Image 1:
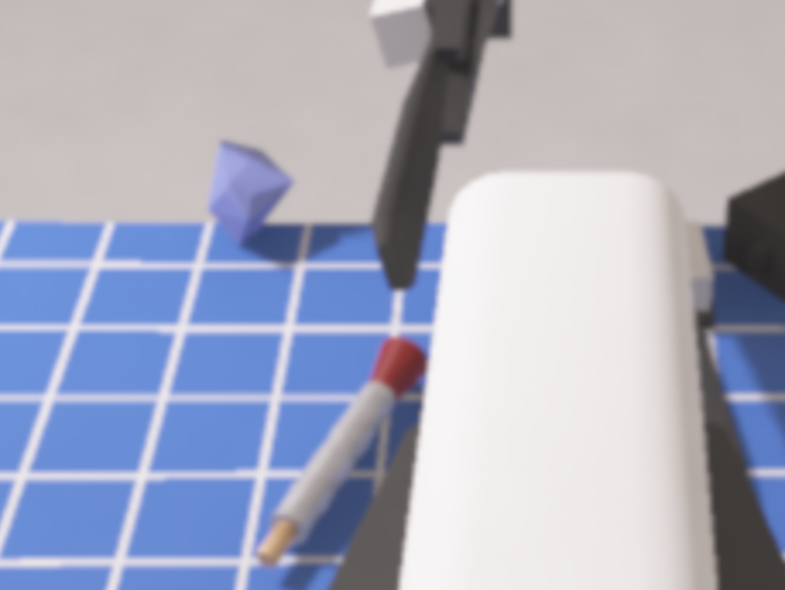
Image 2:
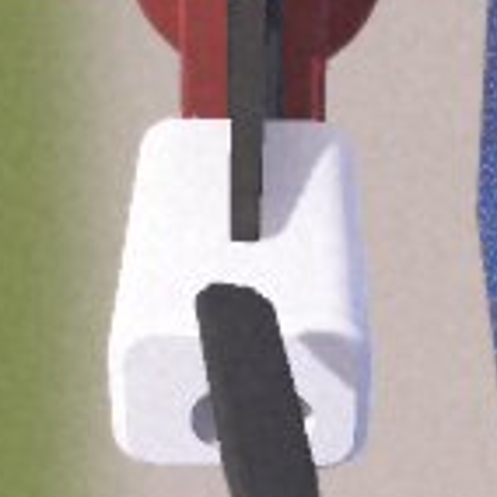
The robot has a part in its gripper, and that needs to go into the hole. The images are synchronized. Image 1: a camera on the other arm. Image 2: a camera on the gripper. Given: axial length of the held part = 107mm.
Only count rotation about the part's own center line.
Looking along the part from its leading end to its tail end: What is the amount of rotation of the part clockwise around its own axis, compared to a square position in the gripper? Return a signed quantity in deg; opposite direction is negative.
-15
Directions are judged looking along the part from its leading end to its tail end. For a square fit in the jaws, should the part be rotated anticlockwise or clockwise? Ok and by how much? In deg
15° clockwise
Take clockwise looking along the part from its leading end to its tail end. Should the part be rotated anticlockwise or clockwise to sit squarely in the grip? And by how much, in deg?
15° clockwise
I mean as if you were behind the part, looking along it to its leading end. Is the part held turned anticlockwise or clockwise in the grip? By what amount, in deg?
15° clockwise
